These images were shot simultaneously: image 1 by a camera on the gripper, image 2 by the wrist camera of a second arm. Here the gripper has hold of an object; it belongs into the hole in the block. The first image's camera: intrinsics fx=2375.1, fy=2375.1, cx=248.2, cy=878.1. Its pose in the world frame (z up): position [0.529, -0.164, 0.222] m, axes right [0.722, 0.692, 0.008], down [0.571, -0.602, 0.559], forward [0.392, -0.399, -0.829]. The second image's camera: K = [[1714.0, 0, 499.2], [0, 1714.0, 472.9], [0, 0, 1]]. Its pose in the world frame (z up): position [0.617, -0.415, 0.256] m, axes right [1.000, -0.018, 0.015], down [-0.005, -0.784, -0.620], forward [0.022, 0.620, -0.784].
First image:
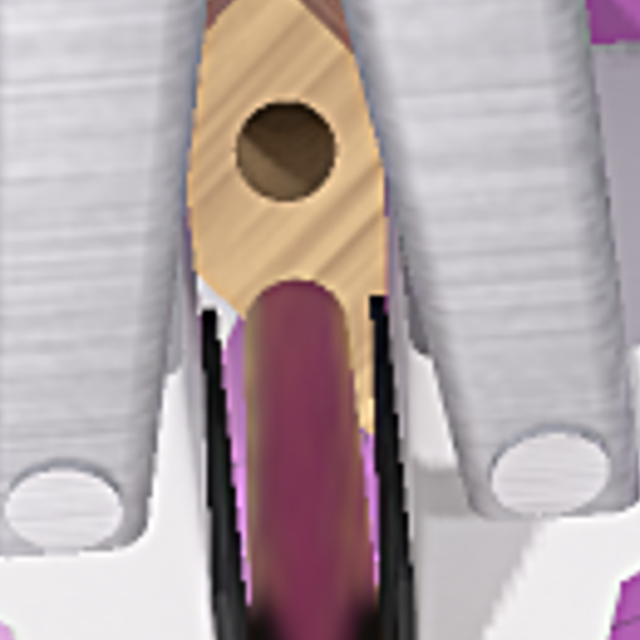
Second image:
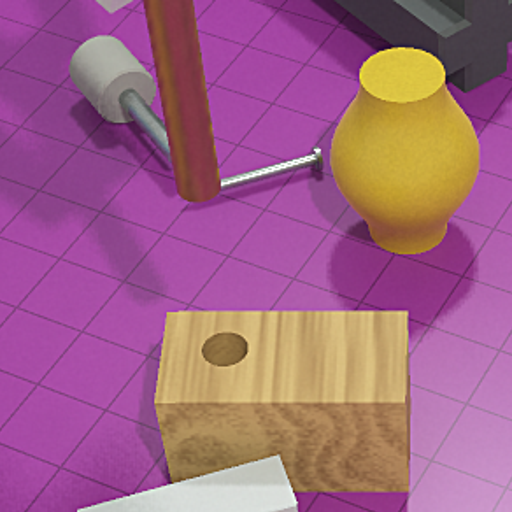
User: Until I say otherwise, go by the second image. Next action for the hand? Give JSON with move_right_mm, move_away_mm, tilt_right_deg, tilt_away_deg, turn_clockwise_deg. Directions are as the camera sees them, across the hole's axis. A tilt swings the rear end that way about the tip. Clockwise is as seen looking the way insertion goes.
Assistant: {"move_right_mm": 0.0, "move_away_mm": 0.3, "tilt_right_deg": 0, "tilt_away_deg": 0, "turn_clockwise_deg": 0}
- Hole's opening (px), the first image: (285, 151)
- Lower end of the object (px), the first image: (295, 329)
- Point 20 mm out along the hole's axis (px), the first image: (291, 232)
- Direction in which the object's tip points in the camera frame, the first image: [-0.01, -0.56, 0.83]
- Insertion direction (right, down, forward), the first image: [-0.01, -0.56, 0.83]
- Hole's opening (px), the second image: (225, 349)
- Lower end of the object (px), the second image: (198, 187)
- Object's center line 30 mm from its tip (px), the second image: (173, 35)
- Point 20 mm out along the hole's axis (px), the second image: (212, 270)
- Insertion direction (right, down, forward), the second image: [-0.01, 0.62, 0.78]
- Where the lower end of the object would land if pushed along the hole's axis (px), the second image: (225, 350)
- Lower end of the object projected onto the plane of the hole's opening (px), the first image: (284, 155)
